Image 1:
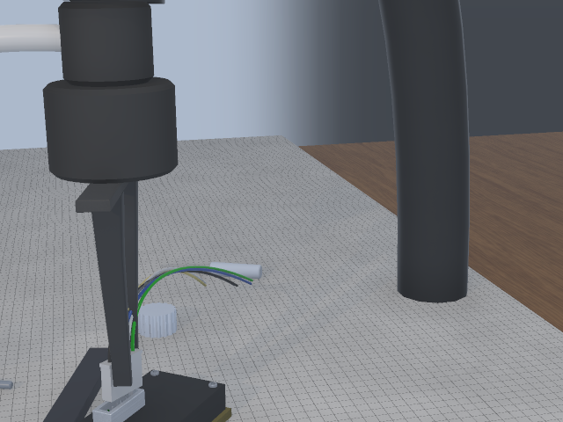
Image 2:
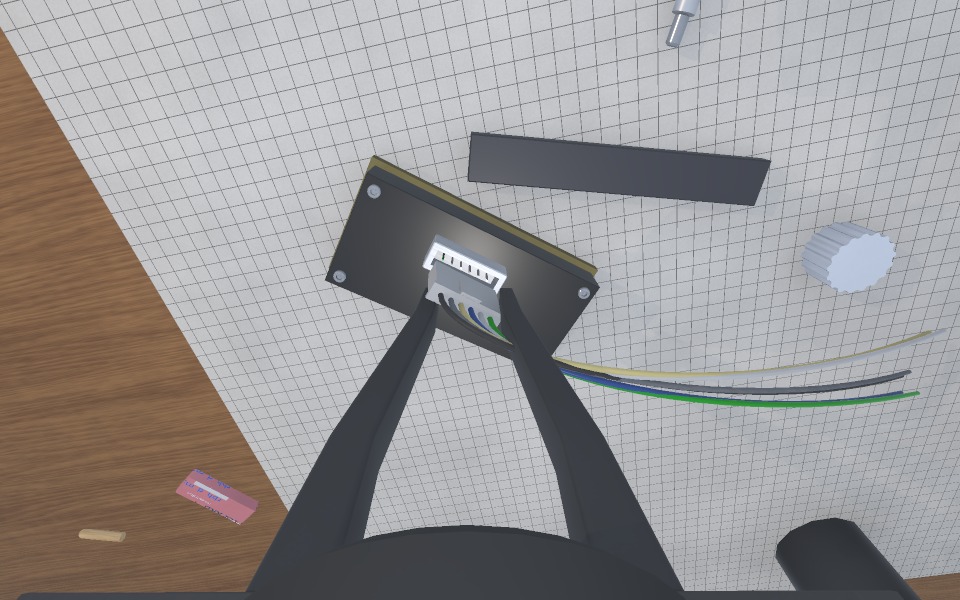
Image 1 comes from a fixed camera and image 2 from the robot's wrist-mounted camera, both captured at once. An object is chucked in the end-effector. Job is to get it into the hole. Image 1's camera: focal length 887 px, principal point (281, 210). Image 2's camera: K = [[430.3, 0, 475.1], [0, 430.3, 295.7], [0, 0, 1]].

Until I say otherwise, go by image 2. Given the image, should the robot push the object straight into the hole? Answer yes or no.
No. Swing the object's tail end 4° to the left, pivoting on its leading end. Turn it 3° anticlockwise, as seen from its tail end. Shift the object 1 mm to the right and 3 mm toward the viewer. Then slide it straight in.

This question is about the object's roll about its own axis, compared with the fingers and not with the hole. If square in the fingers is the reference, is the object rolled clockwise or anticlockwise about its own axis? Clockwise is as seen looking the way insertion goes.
Clockwise

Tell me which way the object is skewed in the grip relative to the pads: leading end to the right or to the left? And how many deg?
Left, 4°
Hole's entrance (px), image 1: (119, 399)
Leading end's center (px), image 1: (122, 393)
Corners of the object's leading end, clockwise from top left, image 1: (102, 400), (133, 383), (142, 385), (111, 402)
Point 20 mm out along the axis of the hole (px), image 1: (117, 367)
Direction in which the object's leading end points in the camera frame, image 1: [0.01, 0.98, 0.18]
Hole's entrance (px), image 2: (465, 271)
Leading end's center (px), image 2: (462, 282)
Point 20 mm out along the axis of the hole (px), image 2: (464, 292)
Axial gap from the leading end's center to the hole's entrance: 5 mm
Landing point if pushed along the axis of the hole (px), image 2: (462, 277)
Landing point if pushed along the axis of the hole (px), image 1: (123, 400)

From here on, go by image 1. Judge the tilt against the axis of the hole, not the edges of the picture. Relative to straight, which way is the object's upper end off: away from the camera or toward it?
Its upper end is off away from the camera.

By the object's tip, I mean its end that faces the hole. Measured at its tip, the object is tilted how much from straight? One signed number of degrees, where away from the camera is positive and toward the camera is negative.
-4°
